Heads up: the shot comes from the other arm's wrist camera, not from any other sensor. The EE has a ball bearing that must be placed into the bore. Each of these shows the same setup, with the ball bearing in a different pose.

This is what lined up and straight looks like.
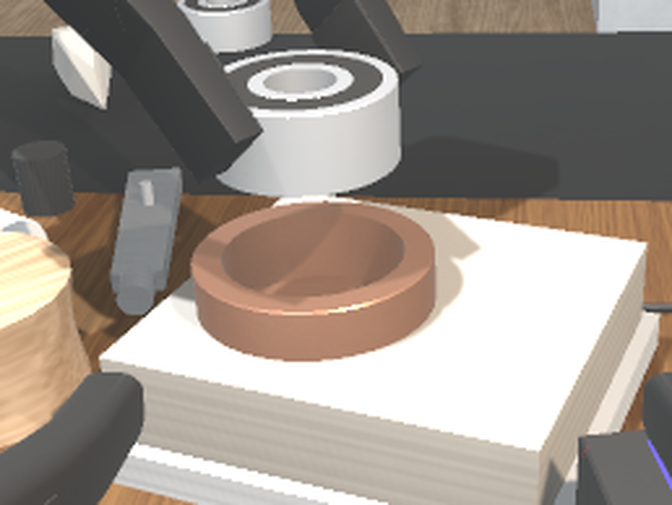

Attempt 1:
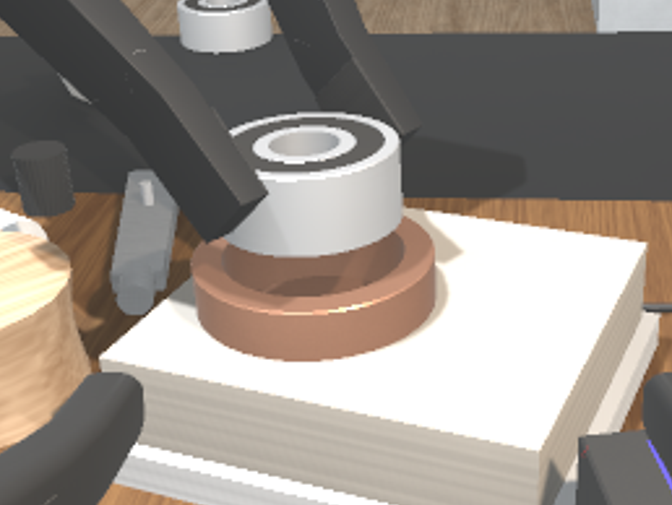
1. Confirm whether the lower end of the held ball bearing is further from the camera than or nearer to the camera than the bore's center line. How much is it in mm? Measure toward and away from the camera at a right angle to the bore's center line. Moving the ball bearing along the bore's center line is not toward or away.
0.0 mm

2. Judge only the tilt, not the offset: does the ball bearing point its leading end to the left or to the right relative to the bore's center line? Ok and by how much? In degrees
0°

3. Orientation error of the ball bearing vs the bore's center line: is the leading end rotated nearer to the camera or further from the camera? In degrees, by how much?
2° nearer

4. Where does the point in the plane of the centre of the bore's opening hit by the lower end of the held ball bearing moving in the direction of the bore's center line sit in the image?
(313, 251)

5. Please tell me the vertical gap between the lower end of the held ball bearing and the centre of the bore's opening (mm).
8.8

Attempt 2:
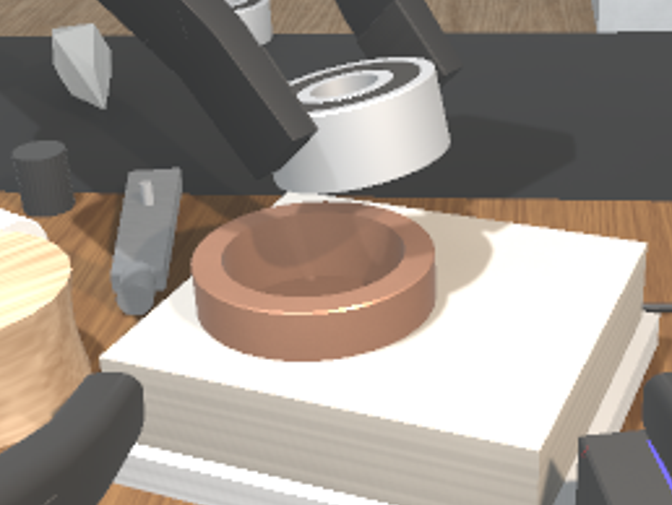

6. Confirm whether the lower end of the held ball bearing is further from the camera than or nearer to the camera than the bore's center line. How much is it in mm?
12.4 mm further

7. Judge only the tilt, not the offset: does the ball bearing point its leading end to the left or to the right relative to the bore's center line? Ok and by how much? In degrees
10° right

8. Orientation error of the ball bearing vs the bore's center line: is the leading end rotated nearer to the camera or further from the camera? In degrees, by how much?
6° nearer

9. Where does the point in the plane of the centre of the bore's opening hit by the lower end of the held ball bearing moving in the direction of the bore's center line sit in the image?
(365, 225)

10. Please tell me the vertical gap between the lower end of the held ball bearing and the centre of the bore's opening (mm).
17.1

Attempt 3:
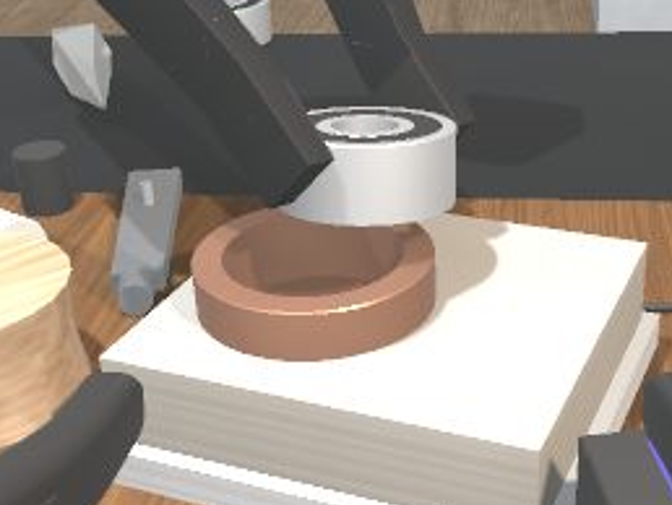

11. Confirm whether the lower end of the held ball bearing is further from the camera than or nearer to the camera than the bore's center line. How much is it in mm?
9.5 mm further

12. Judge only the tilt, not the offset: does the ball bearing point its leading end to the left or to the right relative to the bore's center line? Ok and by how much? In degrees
2° left

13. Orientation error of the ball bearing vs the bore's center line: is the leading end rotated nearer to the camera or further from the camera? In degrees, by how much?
9° nearer

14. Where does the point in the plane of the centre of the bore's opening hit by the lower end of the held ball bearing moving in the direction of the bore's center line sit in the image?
(367, 230)

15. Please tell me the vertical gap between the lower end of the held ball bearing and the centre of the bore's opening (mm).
8.0

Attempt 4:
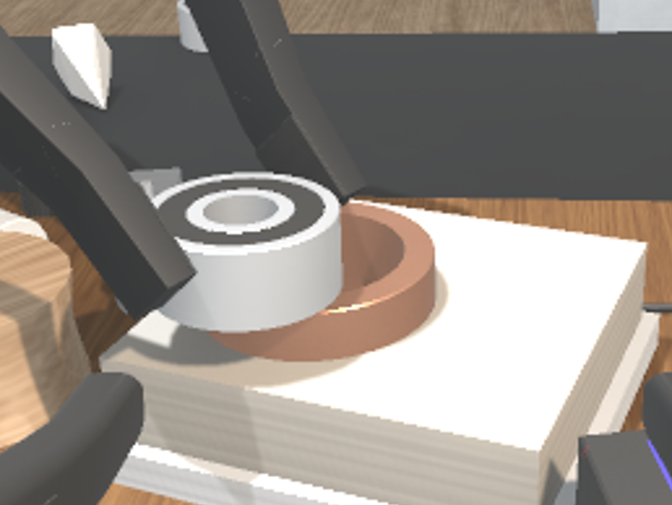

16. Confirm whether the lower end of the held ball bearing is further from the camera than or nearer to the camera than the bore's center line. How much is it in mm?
16.3 mm nearer

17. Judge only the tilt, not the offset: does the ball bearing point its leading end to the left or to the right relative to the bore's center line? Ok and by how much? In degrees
2° left

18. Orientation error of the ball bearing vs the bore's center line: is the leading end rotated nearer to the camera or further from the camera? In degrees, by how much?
1° nearer

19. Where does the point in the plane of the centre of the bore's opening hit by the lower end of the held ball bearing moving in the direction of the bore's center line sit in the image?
(247, 291)

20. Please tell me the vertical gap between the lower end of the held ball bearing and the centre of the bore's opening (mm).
1.8

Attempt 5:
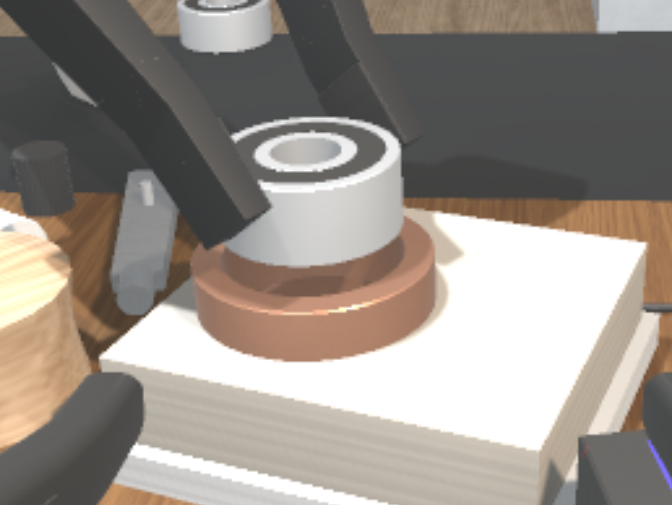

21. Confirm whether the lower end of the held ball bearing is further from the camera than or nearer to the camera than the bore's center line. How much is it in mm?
0.1 mm nearer

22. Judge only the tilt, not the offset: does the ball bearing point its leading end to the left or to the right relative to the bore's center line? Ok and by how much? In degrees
0°

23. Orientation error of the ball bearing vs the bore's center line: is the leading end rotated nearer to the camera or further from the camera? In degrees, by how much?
0°

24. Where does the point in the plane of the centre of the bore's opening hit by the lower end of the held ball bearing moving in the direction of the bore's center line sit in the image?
(313, 252)

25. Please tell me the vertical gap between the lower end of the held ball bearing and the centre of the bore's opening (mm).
7.3

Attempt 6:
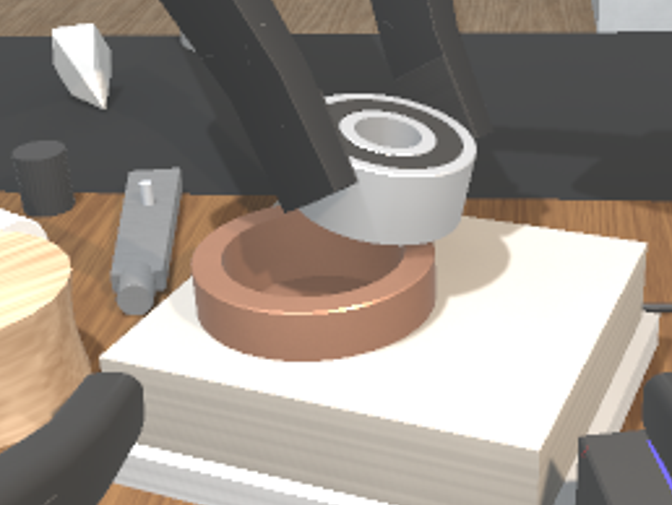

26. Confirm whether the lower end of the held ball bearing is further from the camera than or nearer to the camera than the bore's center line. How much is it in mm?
14.6 mm further

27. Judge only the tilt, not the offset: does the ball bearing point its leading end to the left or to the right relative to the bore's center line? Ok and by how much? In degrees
12° left

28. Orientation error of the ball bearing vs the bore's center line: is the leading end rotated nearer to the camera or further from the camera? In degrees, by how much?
4° further

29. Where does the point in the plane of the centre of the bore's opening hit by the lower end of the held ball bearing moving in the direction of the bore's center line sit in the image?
(376, 220)

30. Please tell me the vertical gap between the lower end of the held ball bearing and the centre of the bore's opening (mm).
5.7

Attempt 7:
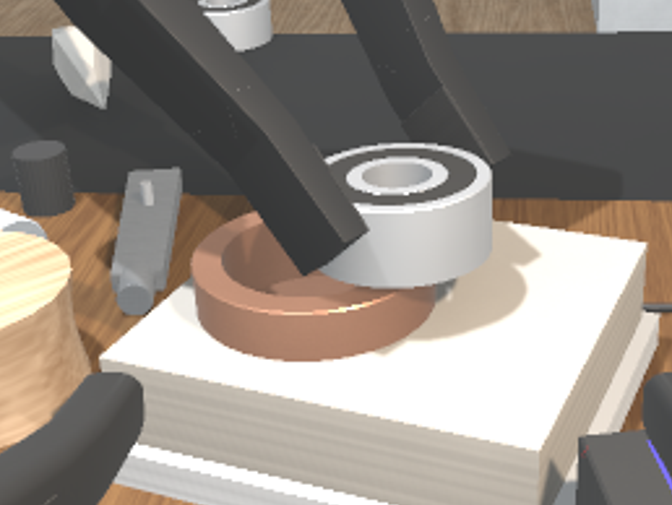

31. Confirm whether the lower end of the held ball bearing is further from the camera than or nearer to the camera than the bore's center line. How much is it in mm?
2.4 mm nearer

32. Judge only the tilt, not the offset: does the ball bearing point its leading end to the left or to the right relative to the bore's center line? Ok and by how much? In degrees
1° right

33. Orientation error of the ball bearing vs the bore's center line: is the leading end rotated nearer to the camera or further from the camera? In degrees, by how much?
3° nearer

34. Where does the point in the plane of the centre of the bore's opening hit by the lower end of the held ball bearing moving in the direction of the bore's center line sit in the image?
(400, 252)

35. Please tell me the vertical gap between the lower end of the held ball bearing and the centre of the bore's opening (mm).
1.2
